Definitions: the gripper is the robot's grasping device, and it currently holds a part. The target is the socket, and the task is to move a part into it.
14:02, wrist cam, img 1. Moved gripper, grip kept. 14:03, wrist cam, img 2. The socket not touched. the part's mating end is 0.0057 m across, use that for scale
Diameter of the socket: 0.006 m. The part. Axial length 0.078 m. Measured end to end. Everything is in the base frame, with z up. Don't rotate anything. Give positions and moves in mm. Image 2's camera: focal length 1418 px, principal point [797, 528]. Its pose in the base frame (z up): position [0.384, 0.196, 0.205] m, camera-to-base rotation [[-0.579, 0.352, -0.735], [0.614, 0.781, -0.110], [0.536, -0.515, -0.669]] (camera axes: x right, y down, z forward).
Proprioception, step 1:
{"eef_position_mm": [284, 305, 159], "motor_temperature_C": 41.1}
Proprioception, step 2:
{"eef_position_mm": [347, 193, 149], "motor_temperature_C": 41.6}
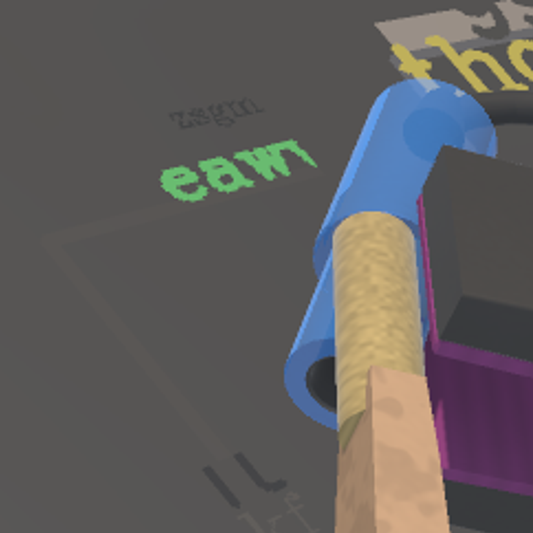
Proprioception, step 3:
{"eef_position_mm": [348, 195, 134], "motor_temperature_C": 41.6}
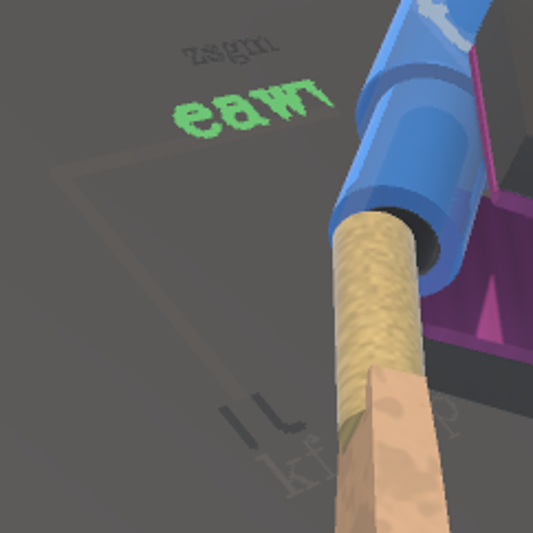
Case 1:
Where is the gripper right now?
[348, 195, 134]

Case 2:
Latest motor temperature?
41.6 C
